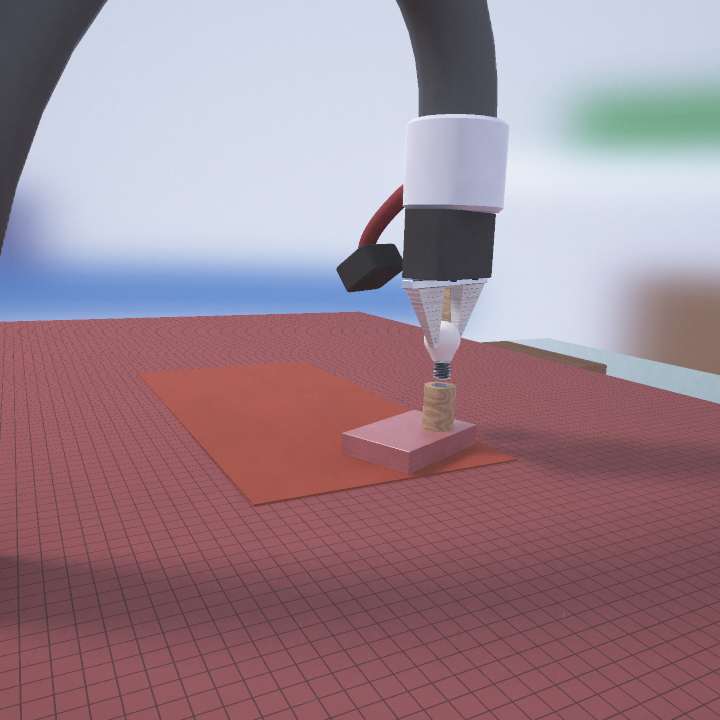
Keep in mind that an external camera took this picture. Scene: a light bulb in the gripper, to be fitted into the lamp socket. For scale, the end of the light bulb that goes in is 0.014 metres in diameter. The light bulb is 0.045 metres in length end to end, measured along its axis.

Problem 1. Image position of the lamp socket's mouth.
(440, 385)
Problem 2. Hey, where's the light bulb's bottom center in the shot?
(442, 378)
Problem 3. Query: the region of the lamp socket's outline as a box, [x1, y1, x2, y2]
[431, 383, 449, 387]
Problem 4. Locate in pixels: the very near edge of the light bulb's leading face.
(441, 379)
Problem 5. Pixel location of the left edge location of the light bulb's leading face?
(433, 378)
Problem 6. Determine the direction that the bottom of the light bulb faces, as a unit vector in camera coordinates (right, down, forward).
[0.01, 1.00, 0.09]
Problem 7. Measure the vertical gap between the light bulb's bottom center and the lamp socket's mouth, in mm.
6.4 mm
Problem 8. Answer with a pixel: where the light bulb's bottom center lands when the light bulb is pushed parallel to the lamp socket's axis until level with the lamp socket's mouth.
(441, 386)
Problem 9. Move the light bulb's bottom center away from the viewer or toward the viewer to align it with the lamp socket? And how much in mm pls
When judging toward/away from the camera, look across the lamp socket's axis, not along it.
Can't tell exactly from this view: probably between 7.0 mm toward and 9.0 mm away. A closer look or another angle would help.
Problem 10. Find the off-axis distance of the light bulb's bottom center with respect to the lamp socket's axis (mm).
5.4 mm
